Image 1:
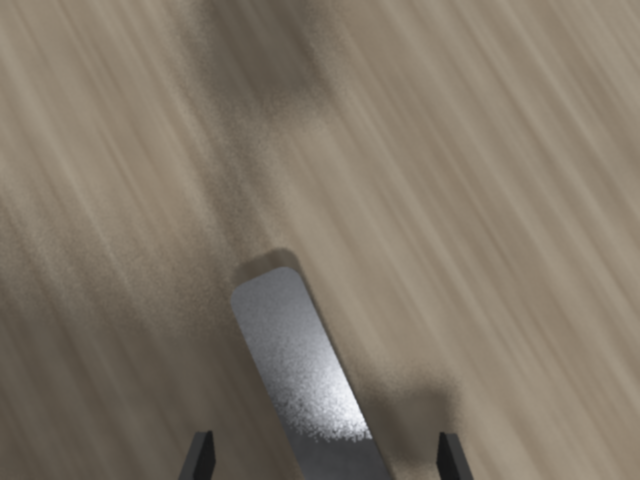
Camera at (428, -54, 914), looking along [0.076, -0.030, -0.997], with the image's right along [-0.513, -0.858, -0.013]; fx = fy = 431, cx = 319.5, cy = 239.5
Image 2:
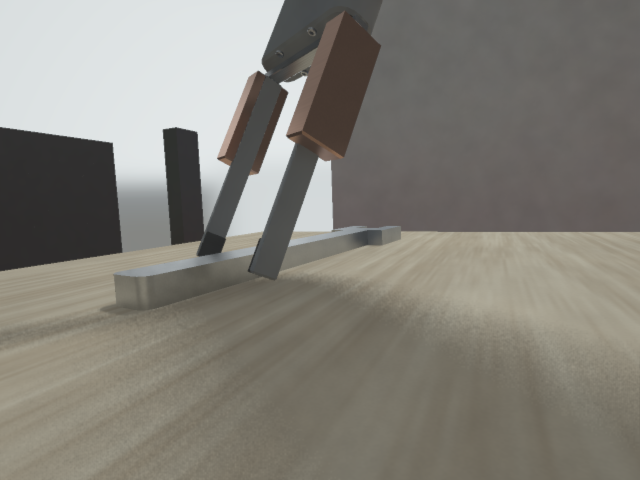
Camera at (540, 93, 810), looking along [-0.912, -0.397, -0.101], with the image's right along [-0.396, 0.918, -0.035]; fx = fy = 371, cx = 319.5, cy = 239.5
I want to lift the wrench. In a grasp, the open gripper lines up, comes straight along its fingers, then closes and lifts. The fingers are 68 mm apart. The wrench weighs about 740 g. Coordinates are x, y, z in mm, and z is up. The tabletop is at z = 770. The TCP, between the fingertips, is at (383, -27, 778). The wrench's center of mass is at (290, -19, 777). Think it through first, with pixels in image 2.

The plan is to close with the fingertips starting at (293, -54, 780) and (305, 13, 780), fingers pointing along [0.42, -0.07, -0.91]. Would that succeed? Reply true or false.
Open fingertips: (272, 242) and (350, 245)
Their height above the table: 10 mm
Way in: clear.
The fingers overlap it by 7 mm from their tips.
Width at the pads: 22 mm
Once gripped, the pads press on it head-on.
Weight: about 740 g
Center of mass: (316, 246)
The pads can hold that.
Answer: true
